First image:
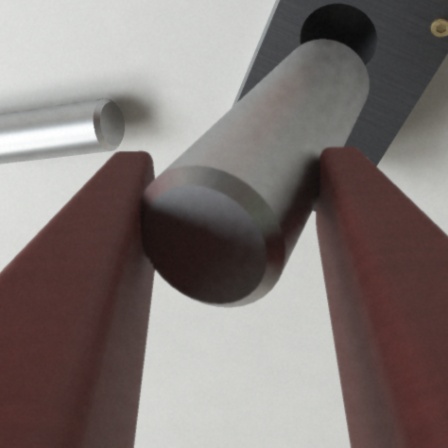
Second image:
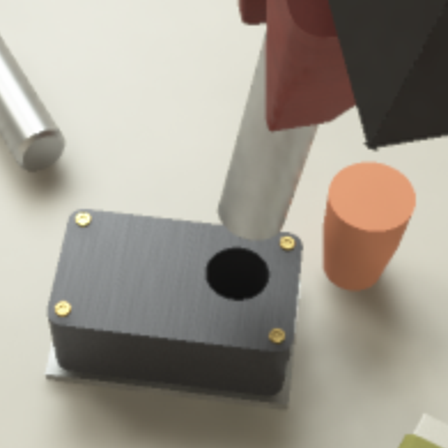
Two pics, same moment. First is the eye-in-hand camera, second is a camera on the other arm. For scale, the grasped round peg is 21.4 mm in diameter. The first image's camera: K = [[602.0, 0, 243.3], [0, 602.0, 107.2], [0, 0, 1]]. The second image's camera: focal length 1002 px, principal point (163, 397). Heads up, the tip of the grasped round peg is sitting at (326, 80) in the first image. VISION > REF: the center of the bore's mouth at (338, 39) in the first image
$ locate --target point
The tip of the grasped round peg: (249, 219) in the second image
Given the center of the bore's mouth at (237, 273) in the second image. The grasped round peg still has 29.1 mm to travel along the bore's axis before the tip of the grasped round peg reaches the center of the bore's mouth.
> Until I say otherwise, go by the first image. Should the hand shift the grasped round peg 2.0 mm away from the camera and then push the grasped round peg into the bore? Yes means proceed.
No. Tilt the grasped round peg's back end 7.4 degrees right and 9.2 degrees away from the camera, pivoting on its tip. Then make that move, and guide it straight in.
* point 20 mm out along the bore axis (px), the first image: (329, 71)
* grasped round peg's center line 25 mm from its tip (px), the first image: (300, 114)
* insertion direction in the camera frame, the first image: [0.24, -0.50, 0.83]
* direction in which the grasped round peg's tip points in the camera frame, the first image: [0.33, -0.32, 0.89]
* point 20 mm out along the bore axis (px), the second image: (241, 238)
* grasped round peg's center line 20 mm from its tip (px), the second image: (264, 171)
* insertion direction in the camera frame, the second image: [0.00, 0.46, 0.89]
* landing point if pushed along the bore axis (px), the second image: (243, 272)
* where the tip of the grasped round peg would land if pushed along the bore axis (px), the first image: (338, 33)

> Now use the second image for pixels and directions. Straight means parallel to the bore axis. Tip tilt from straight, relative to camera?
8.9° toward the camera.

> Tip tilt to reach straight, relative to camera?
8.9° away from the camera.

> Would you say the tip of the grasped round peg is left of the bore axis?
no
